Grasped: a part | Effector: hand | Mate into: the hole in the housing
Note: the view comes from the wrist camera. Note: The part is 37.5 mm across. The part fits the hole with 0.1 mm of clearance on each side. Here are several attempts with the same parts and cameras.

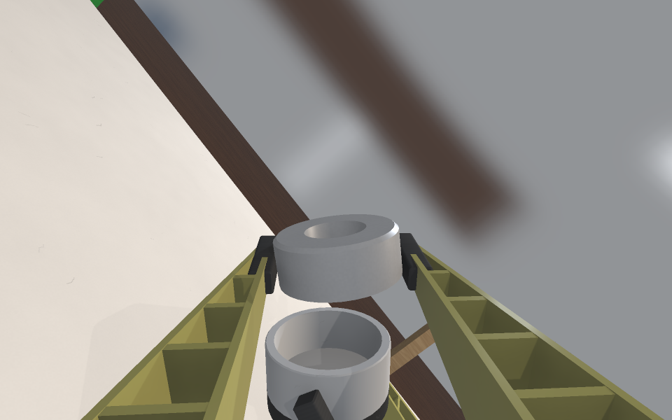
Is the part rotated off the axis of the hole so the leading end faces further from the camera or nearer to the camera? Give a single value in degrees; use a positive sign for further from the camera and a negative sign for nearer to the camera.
-1

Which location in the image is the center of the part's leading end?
[340, 274]

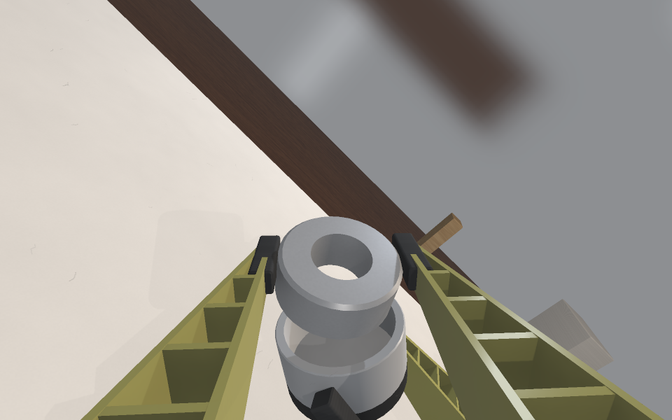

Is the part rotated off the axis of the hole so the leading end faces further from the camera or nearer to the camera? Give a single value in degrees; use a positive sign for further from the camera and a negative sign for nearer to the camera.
14

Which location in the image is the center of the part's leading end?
[334, 286]

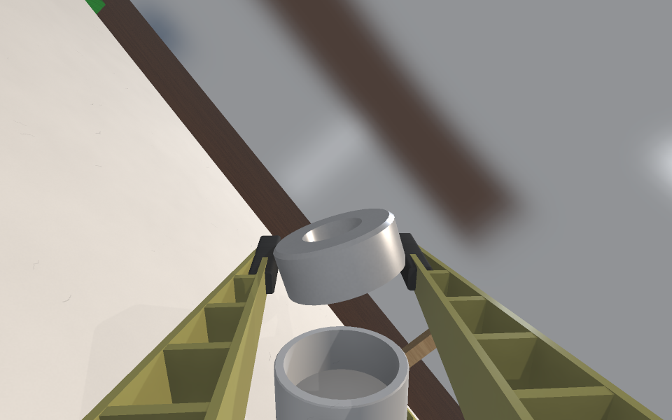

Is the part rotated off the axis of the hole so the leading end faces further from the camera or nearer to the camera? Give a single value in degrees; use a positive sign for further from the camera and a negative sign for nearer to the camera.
0

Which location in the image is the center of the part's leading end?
[346, 273]

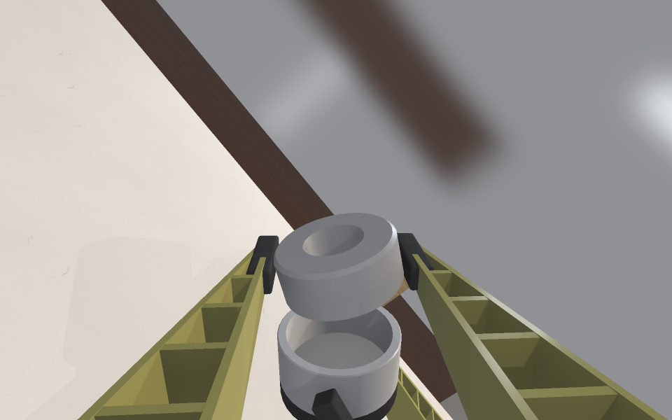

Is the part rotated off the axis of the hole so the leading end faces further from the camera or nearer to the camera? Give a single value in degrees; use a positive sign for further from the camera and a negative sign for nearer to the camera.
2

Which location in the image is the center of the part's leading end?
[343, 280]

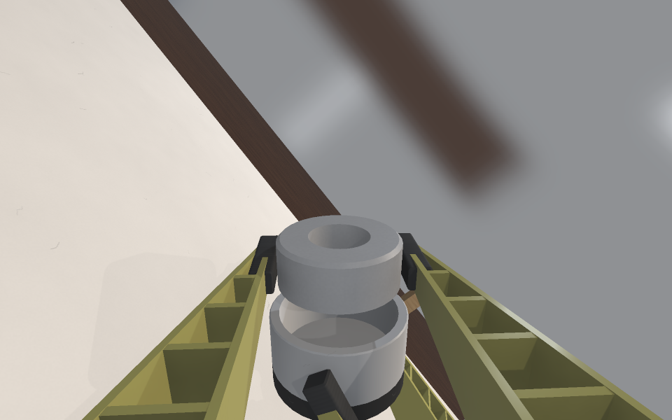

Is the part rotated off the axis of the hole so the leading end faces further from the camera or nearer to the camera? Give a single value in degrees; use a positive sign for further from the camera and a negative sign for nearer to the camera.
0

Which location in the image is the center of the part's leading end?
[339, 278]

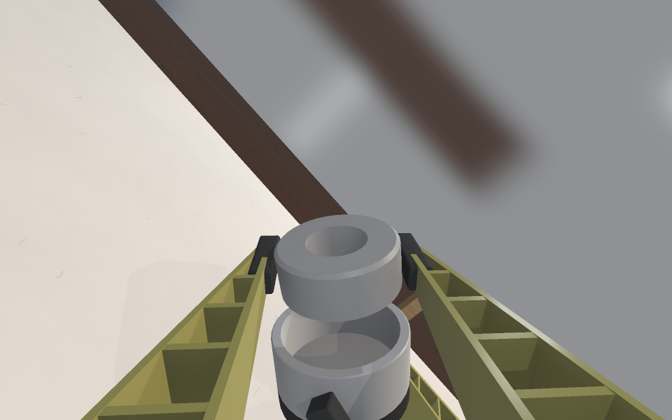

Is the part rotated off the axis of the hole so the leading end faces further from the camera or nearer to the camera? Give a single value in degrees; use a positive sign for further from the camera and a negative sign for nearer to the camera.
5

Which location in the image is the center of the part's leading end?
[341, 281]

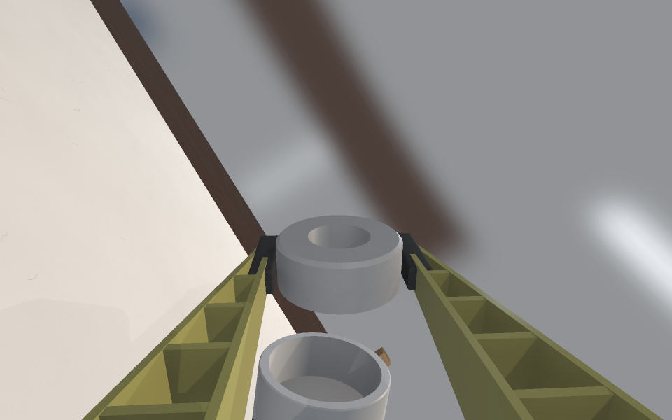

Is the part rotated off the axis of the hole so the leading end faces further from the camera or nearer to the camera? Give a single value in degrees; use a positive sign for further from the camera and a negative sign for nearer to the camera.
11

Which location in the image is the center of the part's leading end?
[339, 278]

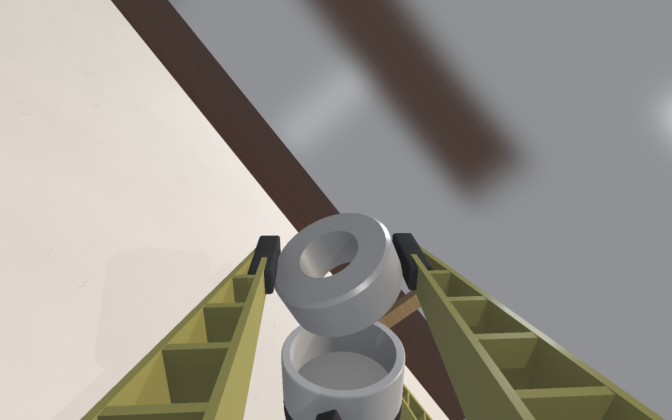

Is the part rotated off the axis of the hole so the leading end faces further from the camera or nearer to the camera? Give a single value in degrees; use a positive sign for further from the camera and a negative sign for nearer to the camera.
19

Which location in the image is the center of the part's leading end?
[345, 284]
